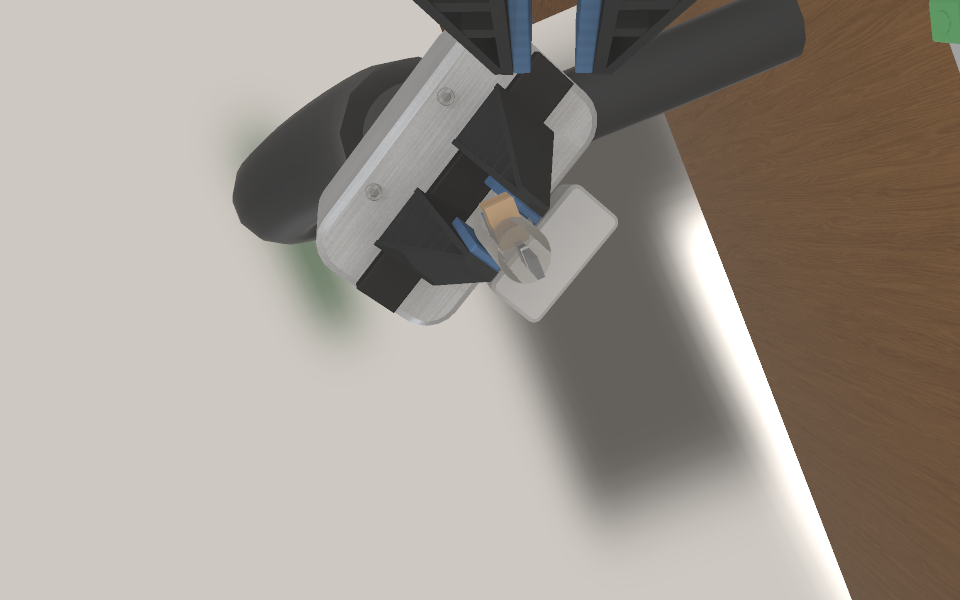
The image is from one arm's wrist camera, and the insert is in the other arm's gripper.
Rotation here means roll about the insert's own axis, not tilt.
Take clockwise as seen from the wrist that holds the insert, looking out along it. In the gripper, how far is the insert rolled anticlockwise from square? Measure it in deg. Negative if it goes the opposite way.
28.6
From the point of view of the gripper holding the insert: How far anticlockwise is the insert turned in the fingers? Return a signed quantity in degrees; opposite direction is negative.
28.6
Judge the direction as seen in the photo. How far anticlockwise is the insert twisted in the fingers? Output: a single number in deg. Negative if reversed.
-28.6
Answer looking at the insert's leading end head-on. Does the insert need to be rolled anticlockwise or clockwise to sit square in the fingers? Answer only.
Anticlockwise
